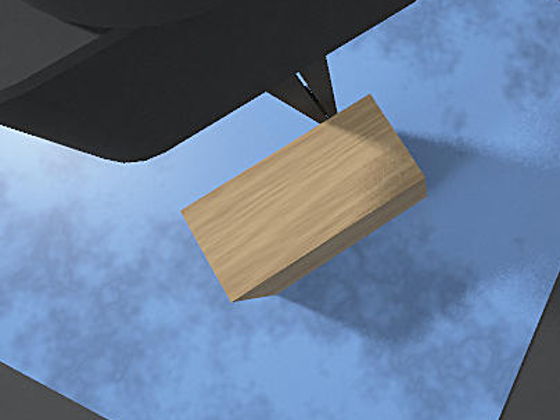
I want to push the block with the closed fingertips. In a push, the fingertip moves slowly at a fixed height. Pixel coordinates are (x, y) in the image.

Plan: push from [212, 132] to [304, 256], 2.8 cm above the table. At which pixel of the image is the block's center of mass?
[319, 202]

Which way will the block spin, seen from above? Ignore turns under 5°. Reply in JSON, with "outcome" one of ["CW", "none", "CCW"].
{"outcome": "CCW"}
